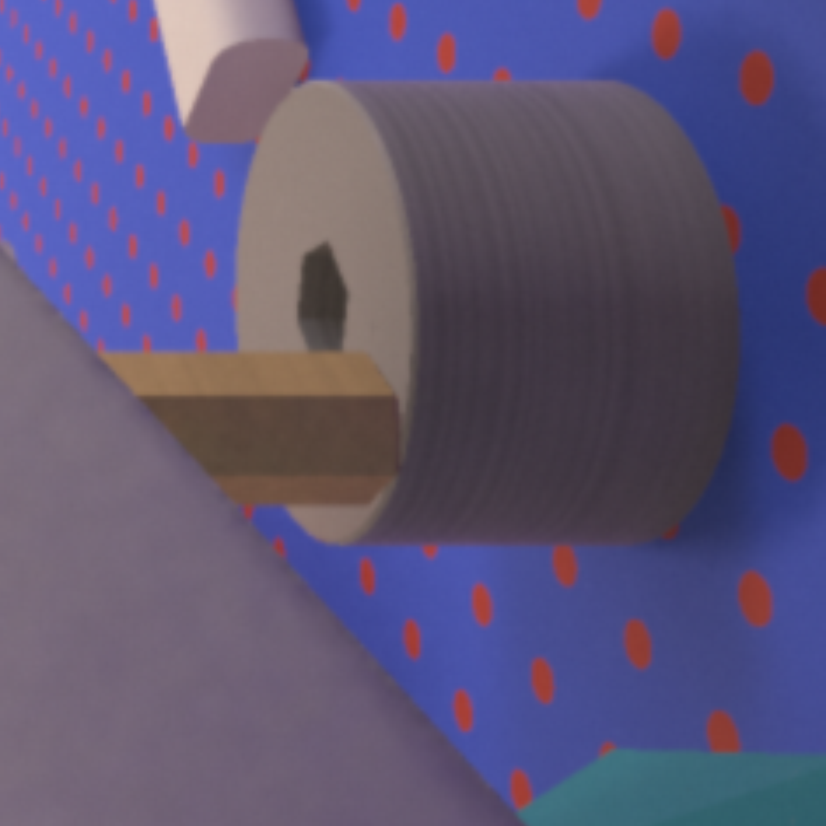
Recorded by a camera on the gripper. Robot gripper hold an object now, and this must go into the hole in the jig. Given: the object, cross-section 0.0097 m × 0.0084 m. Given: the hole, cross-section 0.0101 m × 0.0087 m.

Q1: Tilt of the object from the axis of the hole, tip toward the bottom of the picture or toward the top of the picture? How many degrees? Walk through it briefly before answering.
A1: Tip at (375, 428)
10 mm back along its center line: (217, 428)
If it were straight, that would be at (217, 428)
The difference has a component of 0.0 px toward the top of the picture
At about 16.0 px/mm, that's 0.0 / 16.0 = 0.0 mm
Its tail end leans asin(0.0 / 10) = 0° that way
Answer: 0°

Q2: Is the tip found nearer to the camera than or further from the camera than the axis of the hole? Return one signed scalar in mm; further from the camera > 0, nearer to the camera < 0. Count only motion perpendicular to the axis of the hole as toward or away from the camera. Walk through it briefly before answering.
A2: Tip at (375, 428), hole at (321, 306)
Gap along the axis ≈ 3.3 mm
Pushed straight in, it lands at (427, 428)
Its miss has a component of 98.9 px nearer to the camera
Scale that way ≈ 6.06 px/mm
Offset = 98.9 / 6.06 = 16.3 mm
Answer: -16.3

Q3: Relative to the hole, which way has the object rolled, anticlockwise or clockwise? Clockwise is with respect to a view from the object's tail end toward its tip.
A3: anticlockwise

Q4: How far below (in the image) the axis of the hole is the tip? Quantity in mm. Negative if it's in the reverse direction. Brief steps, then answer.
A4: Tip at (375, 428), hole at (321, 306)
Gap along the axis ≈ 3.3 mm
Pushed straight in, it lands at (427, 428)
Its miss has a component of 121.4 px toward the bottom of the picture
Scale that way ≈ 14.83 px/mm
Offset = 121.4 / 14.83 = 8.2 mm
Answer: 8.2
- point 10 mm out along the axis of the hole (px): (184, 306)
